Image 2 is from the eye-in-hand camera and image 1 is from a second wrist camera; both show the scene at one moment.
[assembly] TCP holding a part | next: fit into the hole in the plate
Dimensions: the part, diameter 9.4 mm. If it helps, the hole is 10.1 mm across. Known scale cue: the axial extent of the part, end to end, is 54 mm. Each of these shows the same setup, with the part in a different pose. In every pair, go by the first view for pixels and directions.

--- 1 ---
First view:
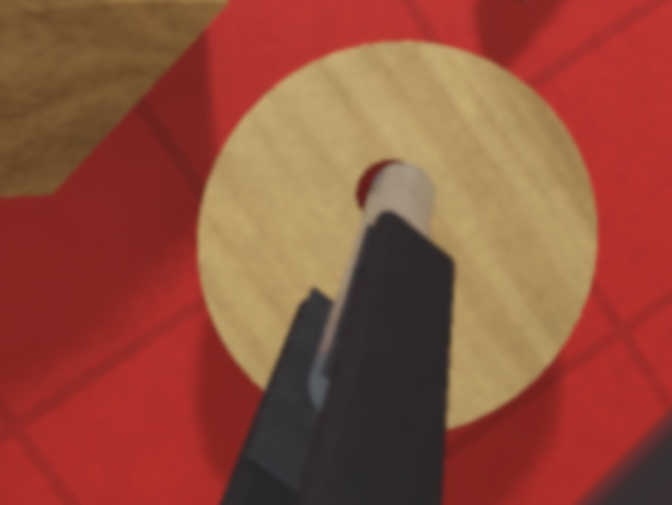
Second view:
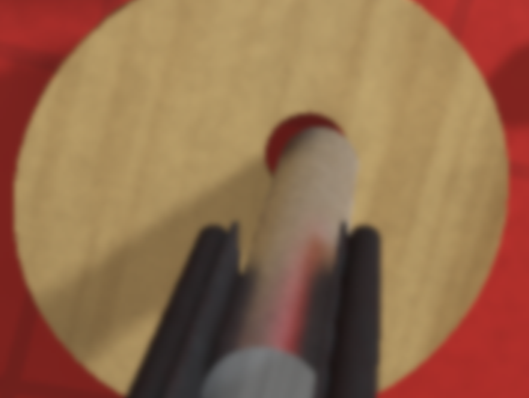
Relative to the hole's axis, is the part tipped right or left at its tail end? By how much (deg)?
Left, 8.3°

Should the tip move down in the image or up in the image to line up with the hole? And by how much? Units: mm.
Down, 0.2 mm
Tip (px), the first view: (402, 193)
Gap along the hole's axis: 1.2 mm

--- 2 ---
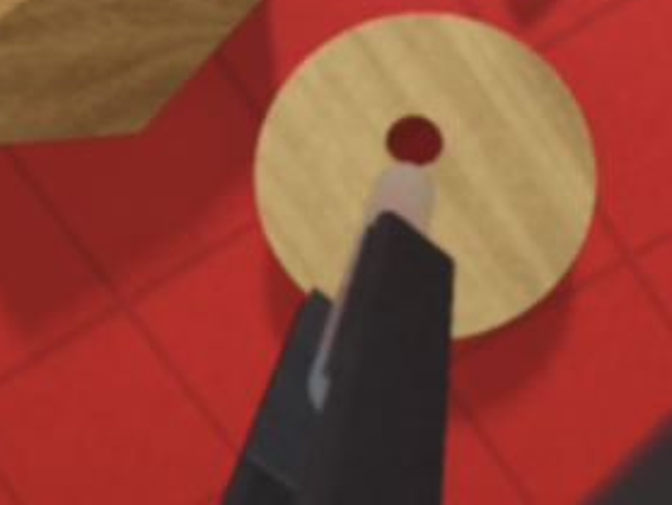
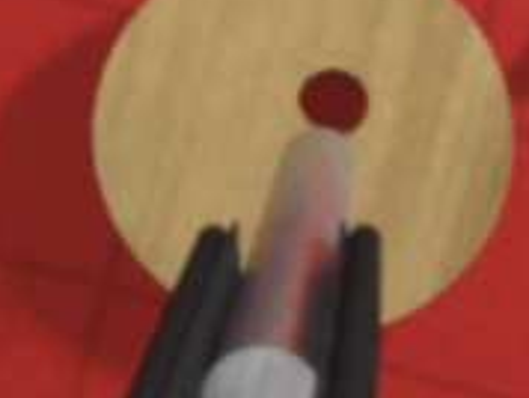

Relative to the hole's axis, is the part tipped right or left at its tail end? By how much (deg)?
0.0°

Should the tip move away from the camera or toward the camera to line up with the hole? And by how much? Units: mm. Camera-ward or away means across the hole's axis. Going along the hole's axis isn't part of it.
0.0 mm
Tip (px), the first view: (402, 193)
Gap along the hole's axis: 25.9 mm
